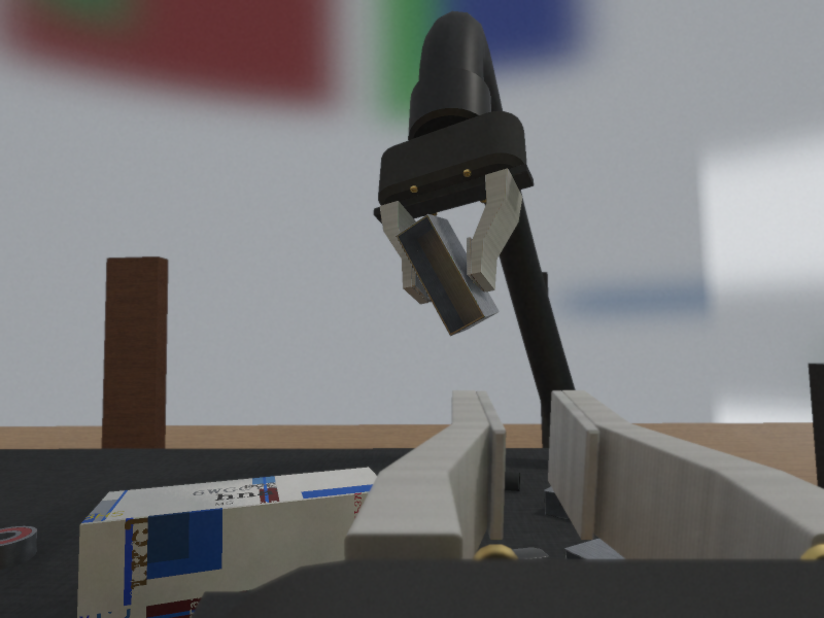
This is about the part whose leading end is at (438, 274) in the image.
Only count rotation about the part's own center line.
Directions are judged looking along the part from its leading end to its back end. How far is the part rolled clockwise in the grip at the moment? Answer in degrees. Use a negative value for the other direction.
-19.0
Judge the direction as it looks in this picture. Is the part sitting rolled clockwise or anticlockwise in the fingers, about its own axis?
anticlockwise
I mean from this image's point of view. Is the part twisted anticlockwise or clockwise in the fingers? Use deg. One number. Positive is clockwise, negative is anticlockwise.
-19.0
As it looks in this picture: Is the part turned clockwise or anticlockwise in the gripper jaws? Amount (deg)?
anticlockwise, 19.0 degrees
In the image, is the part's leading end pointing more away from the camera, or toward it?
toward
